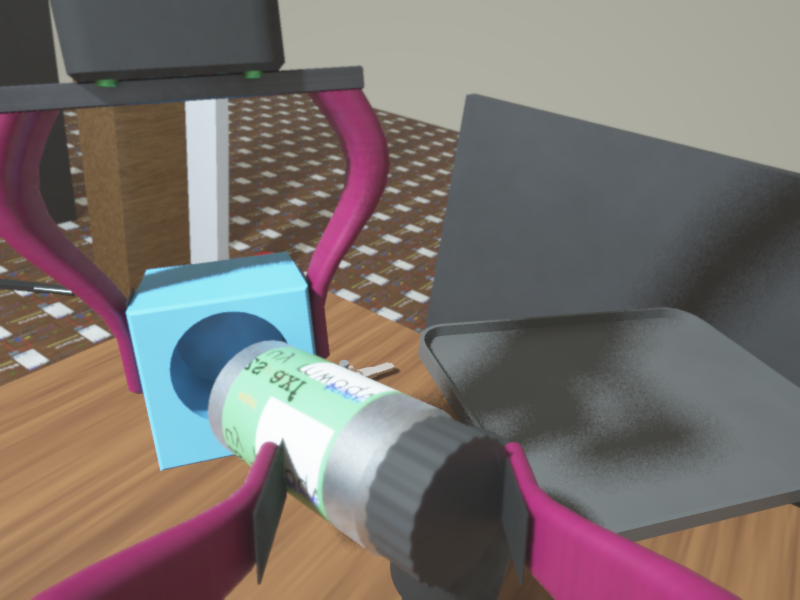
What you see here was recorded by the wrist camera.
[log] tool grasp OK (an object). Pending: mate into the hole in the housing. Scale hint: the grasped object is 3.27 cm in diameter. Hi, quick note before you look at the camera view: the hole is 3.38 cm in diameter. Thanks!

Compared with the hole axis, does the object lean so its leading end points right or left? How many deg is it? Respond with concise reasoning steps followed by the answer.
Leading end at (258, 395)
50 mm back along its center line: (381, 464)
If it were straight, that would be at (275, 494)
The difference has a component of 112.6 px right
At about 4.73 px/mm, that's 112.6 / 4.73 = 23.8 mm
Its tail end leans asin(23.8 / 50) = 28° that way, so its leading end points left
Final answer: left, 28°

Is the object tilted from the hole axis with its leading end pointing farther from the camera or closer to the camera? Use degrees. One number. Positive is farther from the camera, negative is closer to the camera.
-2

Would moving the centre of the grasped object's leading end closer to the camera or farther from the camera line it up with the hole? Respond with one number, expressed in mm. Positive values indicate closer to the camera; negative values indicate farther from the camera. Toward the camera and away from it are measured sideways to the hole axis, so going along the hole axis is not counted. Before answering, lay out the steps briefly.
Leading end at (258, 395), hole at (232, 368)
Gap along the axis ≈ 7.5 mm
Pushed straight in, it lands at (257, 385)
Its miss has a component of 20.3 px farther from the camera
Scale that way ≈ 3.25 px/mm
Offset = 20.3 / 3.25 = 6.2 mm
Final answer: 6.2

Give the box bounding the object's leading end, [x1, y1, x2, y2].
[211, 346, 301, 444]

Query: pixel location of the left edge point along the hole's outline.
(170, 377)

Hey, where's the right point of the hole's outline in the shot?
(292, 360)

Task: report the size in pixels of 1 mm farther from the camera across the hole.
3.3

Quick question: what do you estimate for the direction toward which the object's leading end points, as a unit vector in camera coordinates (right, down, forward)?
[-0.70, -0.20, 0.68]

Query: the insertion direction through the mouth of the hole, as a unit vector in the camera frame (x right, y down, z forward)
[-0.28, -0.25, 0.93]
